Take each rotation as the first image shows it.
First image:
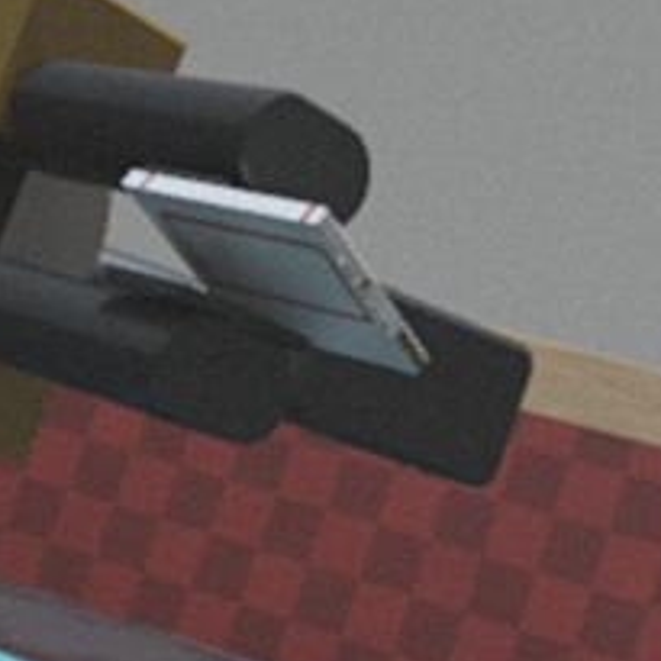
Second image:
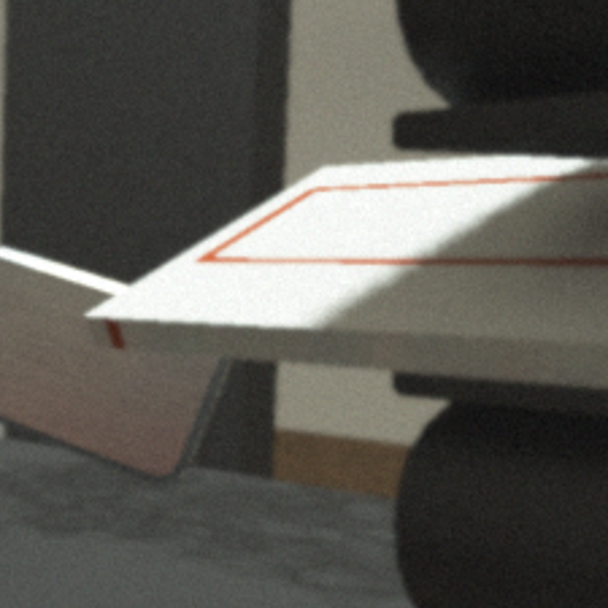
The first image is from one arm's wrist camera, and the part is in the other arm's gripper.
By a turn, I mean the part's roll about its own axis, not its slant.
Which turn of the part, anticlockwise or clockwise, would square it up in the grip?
Anticlockwise
